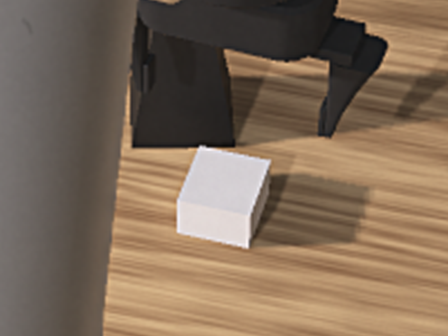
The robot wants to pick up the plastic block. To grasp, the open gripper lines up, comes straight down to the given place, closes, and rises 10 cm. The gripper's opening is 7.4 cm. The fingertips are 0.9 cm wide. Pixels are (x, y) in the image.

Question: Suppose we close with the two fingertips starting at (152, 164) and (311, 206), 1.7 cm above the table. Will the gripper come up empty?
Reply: No
